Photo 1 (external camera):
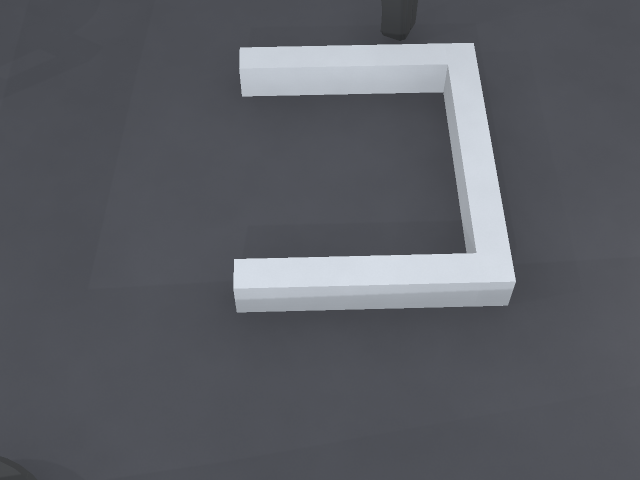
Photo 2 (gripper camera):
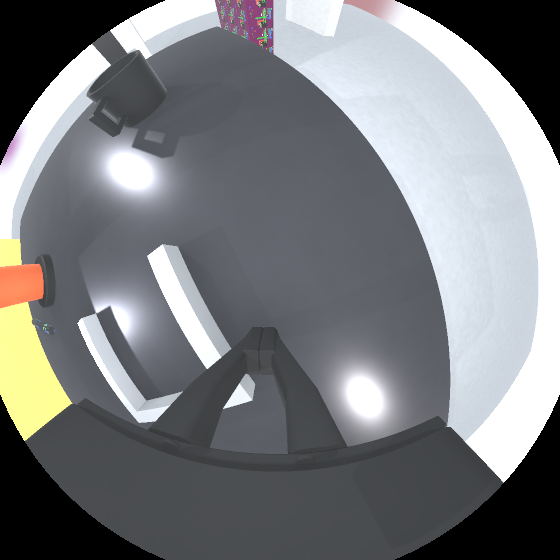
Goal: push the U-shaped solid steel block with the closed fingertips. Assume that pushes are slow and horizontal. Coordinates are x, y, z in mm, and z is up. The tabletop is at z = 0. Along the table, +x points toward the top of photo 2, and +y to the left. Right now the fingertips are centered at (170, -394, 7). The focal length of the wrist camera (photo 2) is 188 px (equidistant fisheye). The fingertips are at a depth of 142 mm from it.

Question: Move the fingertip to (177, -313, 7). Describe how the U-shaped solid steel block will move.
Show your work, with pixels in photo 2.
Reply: The push goes from (263, 337) to (170, 323).
In photo 2, it goes mostly left.
The center of mass is at (156, 372).
The push's line passes above the center of mass.
Pushing left, above the center of mass, turns it counterclockwise.
Answer: It slides, and turns counterclockwise by about 15° (seen from above).
